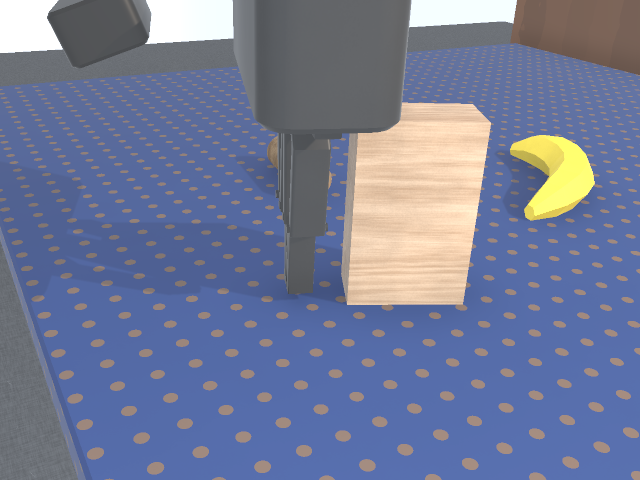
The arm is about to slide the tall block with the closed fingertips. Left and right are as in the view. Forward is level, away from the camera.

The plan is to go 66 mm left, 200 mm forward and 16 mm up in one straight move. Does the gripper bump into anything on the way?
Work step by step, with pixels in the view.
Path of the gripper's tip: (298, 285) to (225, 140)
Height above the table: 6 mm to 22 mm
Nothing is in the way.
Answer: No
